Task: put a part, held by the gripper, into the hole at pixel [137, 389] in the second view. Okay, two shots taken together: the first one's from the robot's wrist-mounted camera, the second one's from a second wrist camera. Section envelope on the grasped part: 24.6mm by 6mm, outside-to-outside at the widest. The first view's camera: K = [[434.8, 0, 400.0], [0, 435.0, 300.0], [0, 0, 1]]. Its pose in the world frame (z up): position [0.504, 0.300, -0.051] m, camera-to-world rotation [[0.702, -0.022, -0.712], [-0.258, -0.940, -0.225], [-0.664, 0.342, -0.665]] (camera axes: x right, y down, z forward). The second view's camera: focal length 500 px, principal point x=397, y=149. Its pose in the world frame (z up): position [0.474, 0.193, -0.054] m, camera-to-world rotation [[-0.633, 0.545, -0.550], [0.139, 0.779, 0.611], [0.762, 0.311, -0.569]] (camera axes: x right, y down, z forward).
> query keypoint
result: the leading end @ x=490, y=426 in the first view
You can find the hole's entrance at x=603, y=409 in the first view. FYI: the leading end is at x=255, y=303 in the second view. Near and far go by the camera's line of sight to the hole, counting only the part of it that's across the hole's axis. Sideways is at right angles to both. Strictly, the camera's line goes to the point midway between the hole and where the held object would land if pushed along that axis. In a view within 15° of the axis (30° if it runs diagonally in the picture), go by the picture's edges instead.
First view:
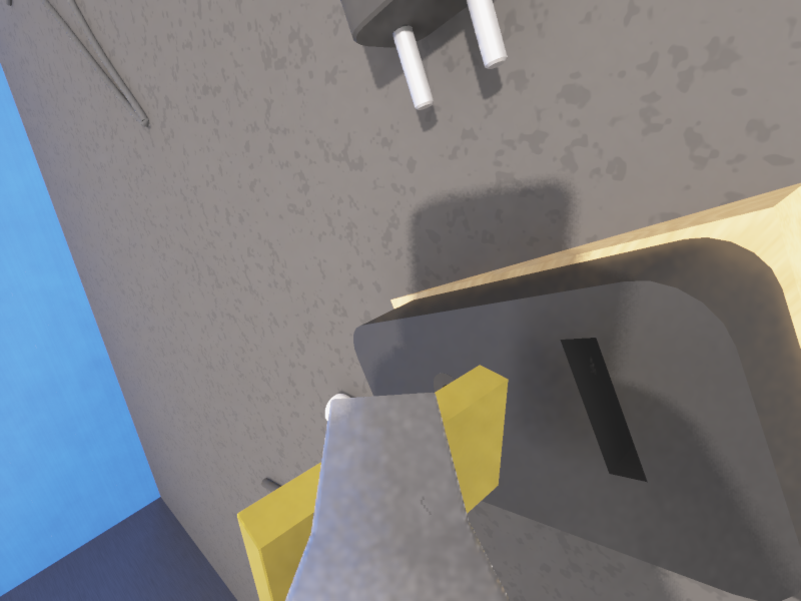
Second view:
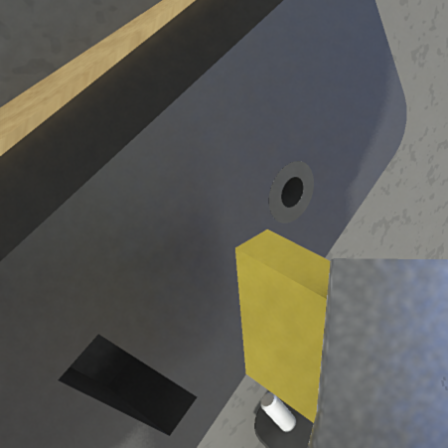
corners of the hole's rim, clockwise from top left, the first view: x=560, y=339, x=596, y=337, x=647, y=482, x=609, y=473
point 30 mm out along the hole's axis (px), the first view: x=481, y=531
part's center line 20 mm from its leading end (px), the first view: x=410, y=487
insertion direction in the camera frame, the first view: [0.75, -0.36, 0.55]
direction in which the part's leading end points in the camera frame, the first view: [0.75, -0.30, 0.59]
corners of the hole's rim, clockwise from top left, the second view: x=98, y=333, x=197, y=397, x=169, y=436, x=57, y=380
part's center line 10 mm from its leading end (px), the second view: x=303, y=333
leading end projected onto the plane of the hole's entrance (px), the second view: x=218, y=284
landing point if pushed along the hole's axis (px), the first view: x=518, y=403
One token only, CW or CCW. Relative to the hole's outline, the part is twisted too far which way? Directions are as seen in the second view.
CW
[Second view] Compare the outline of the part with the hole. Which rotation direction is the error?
Clockwise
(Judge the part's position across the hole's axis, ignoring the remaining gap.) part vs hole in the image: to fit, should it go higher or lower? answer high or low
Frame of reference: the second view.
low
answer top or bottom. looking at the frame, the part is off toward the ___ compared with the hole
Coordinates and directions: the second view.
top
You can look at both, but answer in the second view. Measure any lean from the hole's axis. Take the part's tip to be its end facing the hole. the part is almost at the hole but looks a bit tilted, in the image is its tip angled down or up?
its tip is angled up.
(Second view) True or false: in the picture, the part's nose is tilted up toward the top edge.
True
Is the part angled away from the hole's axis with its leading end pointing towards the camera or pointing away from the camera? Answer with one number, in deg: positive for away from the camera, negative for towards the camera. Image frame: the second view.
-3
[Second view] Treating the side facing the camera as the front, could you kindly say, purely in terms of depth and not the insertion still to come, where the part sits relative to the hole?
Behind it
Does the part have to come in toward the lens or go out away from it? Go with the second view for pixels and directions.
in
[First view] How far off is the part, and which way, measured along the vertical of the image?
10 mm toward the top
